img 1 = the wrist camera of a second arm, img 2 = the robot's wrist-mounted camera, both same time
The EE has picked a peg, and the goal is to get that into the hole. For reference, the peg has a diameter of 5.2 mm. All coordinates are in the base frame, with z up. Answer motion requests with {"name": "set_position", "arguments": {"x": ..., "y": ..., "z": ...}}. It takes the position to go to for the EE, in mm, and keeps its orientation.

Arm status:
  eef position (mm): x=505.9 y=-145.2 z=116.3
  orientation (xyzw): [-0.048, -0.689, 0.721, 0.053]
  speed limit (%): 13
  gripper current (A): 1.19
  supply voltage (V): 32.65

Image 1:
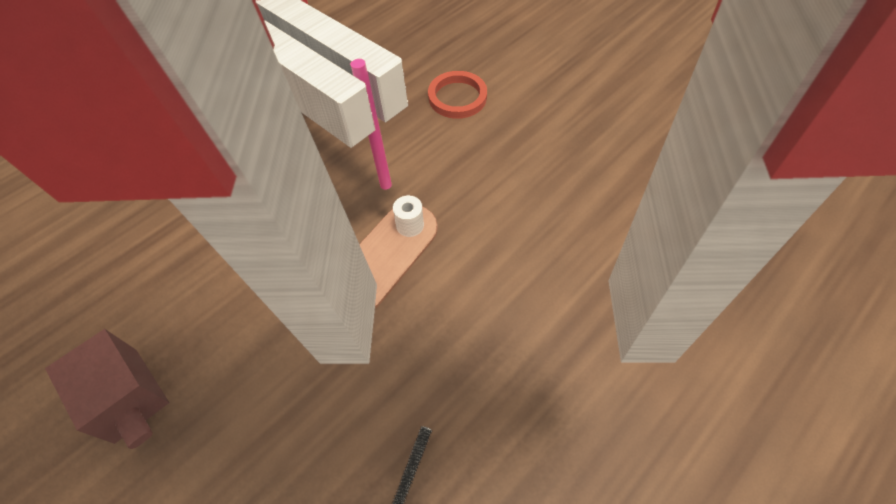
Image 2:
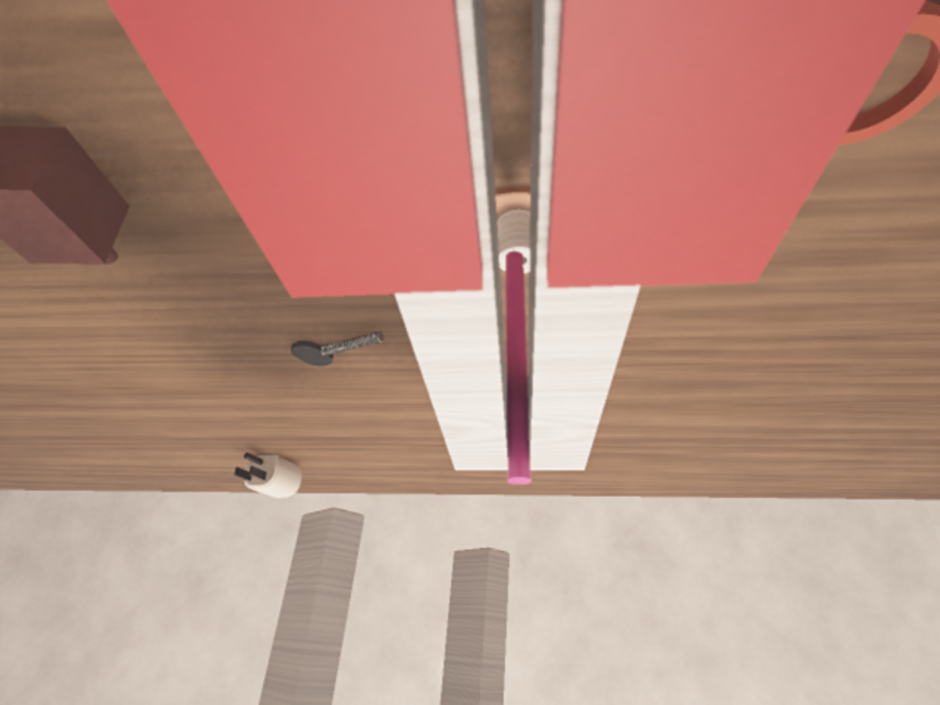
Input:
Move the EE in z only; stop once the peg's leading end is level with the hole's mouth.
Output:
{"name": "set_position", "arguments": {"x": 505.9, "y": -145.2, "z": 109.2}}
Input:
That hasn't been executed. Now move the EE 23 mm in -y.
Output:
{"name": "set_position", "arguments": {"x": 505.9, "y": -168.2, "z": 116.3}}
